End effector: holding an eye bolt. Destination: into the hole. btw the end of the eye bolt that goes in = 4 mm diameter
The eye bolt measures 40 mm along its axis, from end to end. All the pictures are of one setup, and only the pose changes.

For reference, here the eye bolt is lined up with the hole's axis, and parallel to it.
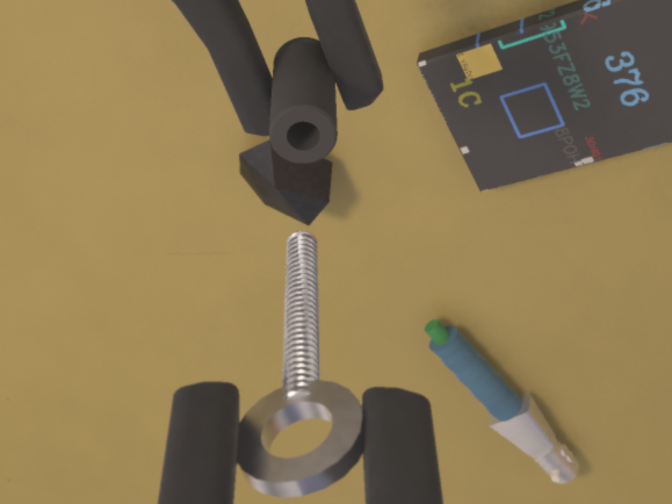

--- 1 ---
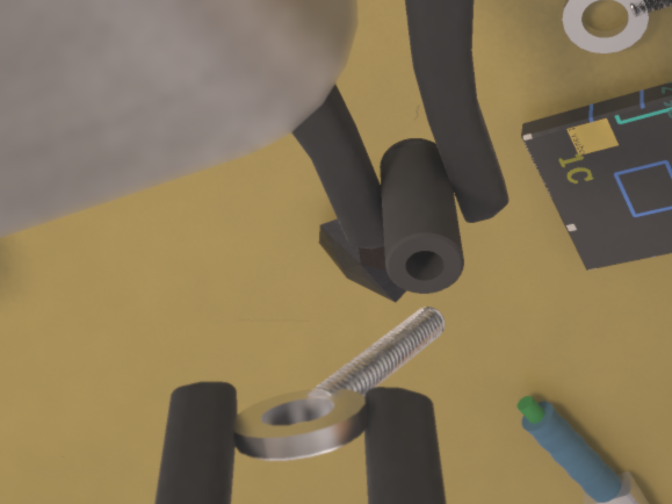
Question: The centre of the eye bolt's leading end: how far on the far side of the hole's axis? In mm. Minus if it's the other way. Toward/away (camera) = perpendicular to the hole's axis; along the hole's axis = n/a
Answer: 2.9

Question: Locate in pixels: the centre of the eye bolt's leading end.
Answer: [431, 321]

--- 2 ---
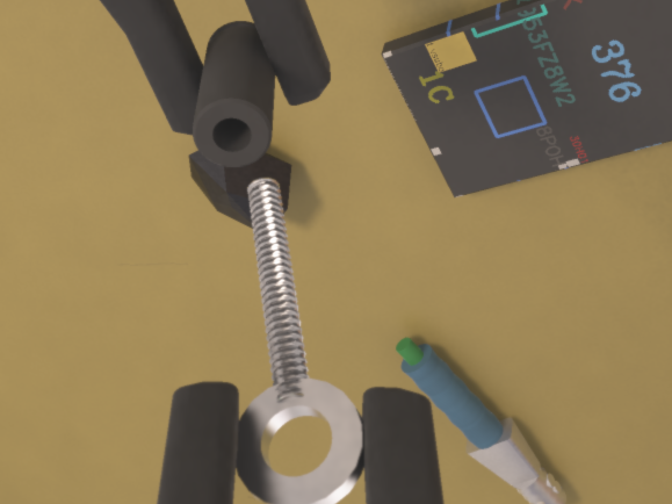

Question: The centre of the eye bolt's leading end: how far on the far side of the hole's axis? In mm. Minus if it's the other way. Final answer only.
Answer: 3.2

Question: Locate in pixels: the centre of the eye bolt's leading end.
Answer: [263, 186]

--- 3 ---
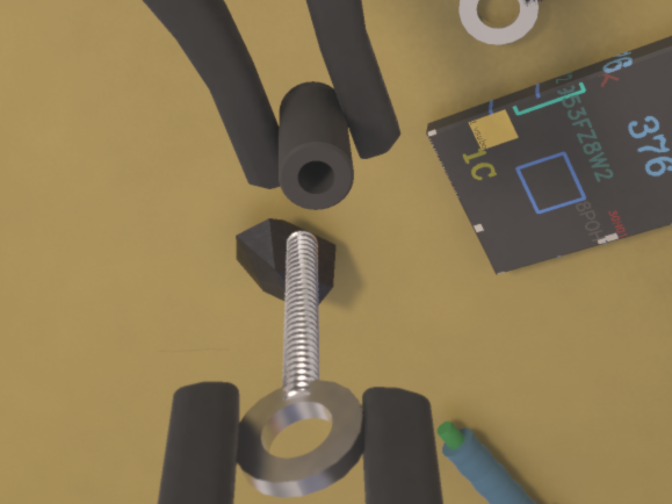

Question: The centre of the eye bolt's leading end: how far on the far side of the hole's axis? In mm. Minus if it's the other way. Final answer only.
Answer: 4.5

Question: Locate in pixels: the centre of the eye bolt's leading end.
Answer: [302, 242]

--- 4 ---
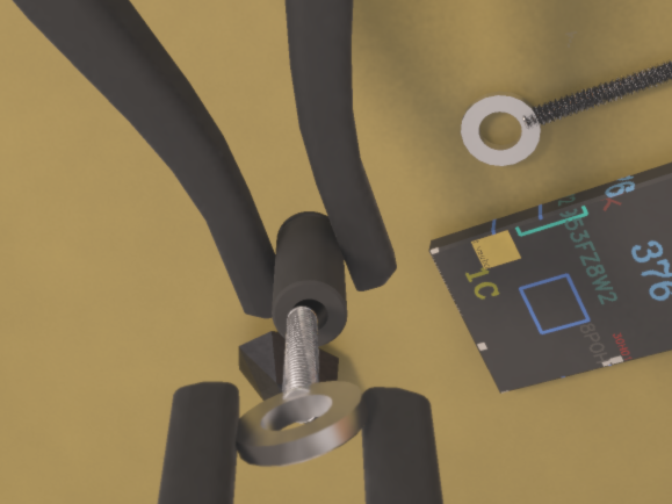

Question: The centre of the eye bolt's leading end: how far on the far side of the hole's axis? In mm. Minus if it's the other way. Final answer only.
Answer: -0.8

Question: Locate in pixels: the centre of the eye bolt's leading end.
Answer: [302, 320]

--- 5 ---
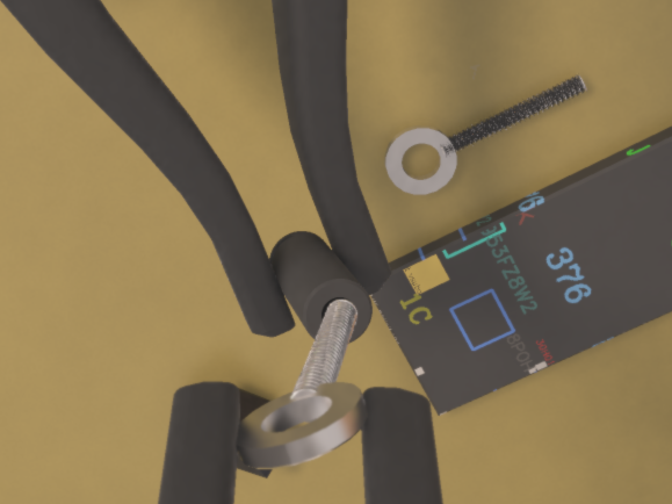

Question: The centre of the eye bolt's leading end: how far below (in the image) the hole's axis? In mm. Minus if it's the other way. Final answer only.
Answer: -4.3

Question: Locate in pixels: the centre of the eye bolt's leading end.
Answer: [342, 313]

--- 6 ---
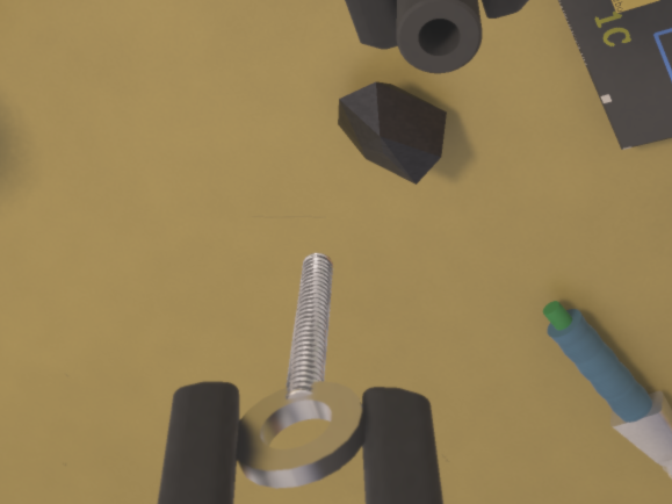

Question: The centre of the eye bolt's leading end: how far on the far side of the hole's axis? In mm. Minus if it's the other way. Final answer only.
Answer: 28.4

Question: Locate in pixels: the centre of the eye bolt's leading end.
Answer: [318, 265]

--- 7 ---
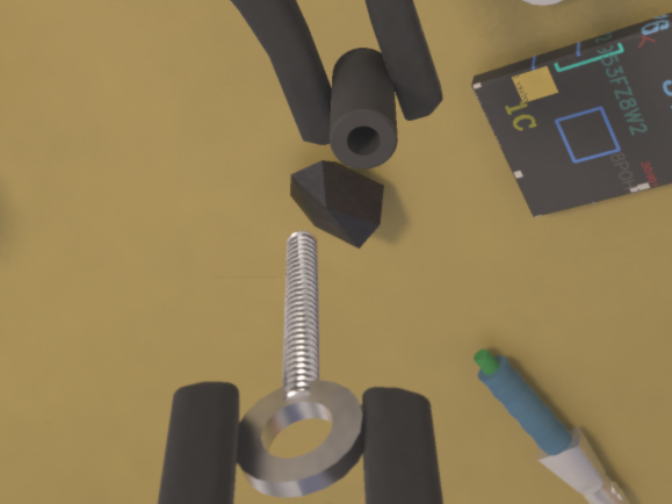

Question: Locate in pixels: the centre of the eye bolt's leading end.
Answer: [302, 242]
